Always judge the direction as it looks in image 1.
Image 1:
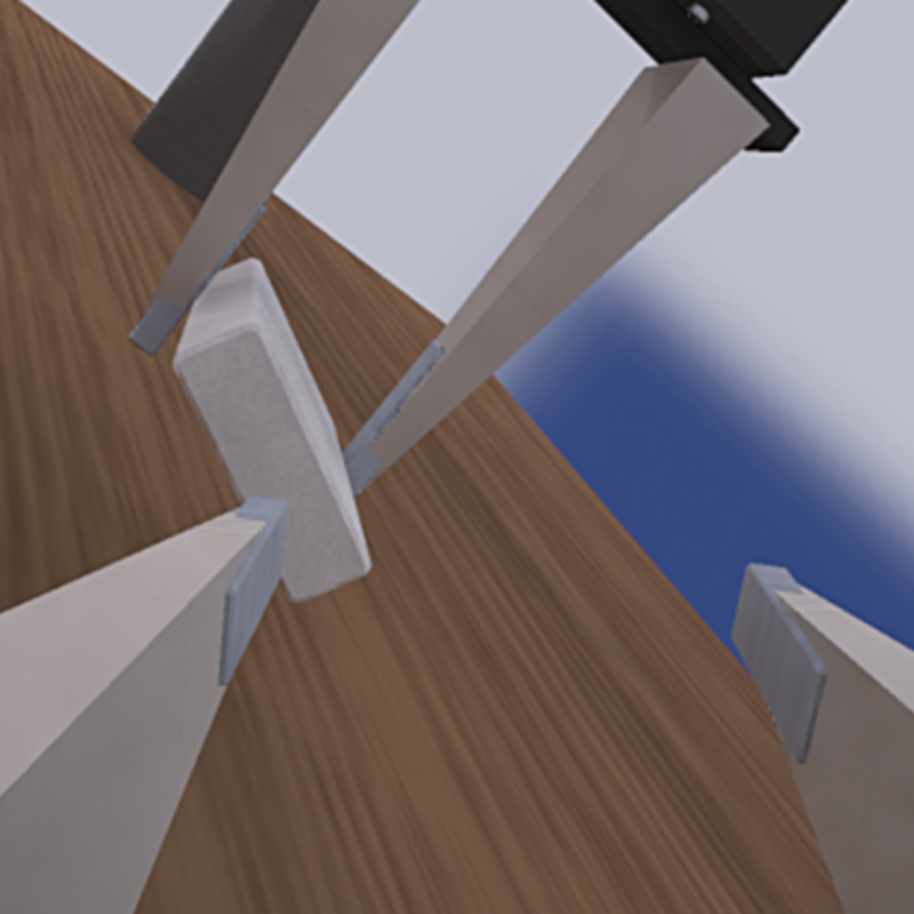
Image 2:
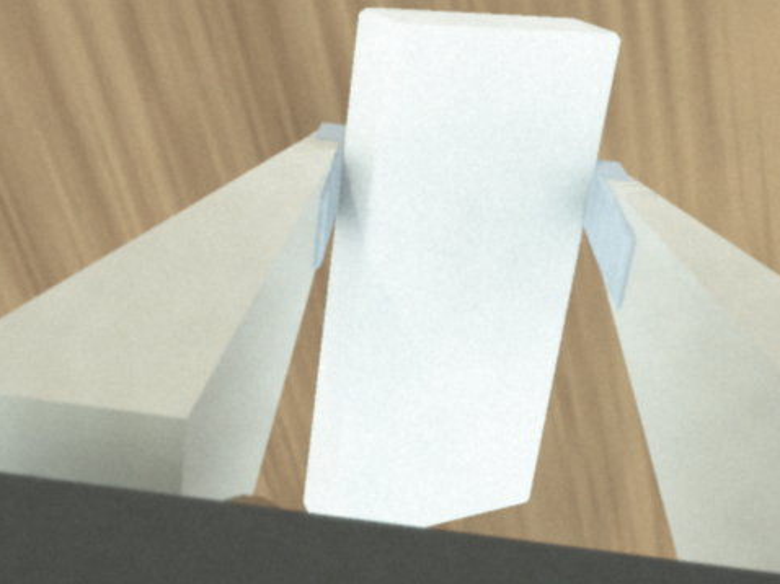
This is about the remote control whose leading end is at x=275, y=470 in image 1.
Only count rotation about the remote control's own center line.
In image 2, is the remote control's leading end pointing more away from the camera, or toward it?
Away
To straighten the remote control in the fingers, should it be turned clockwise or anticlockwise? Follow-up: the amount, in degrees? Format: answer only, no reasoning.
28° anticlockwise
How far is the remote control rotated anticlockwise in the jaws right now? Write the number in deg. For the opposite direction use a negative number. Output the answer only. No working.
-28
